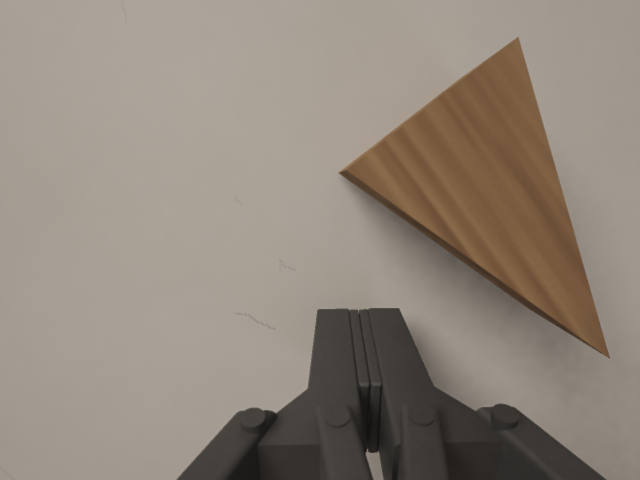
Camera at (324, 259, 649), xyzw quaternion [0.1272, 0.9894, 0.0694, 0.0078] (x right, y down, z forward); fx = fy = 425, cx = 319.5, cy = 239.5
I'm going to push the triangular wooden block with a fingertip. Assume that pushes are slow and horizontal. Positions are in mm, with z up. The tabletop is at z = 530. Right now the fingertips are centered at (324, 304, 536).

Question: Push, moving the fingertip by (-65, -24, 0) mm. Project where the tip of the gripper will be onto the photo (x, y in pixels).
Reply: (573, 194)

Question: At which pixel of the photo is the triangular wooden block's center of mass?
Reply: (464, 191)

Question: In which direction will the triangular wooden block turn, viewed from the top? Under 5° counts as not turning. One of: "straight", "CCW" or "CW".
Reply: CCW
